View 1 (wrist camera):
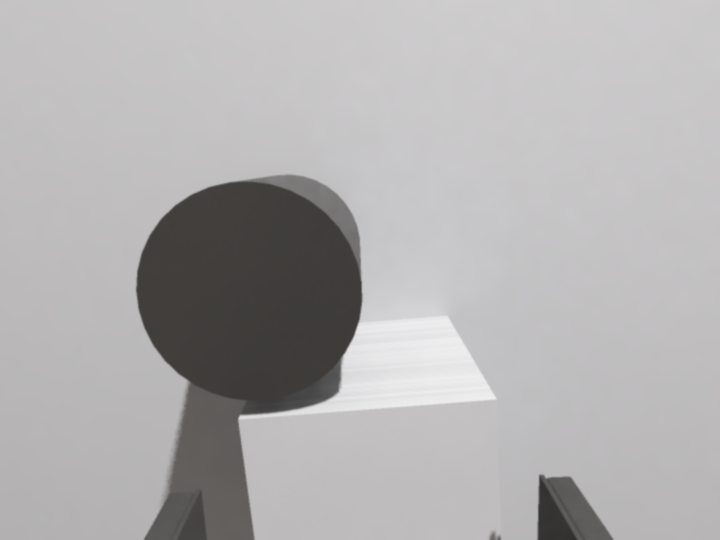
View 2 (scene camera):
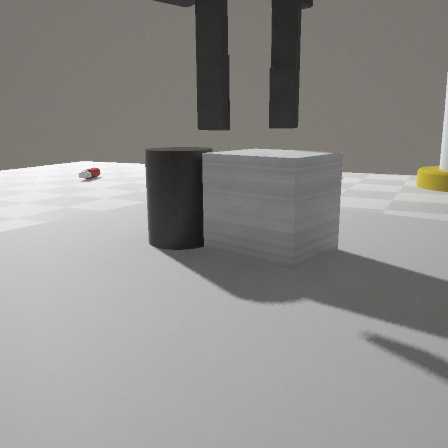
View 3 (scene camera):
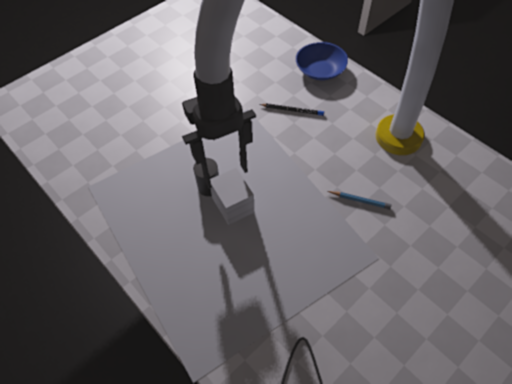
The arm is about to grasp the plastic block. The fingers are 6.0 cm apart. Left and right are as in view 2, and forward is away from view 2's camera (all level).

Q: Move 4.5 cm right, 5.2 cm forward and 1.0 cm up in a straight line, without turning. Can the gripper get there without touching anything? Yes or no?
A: Yes
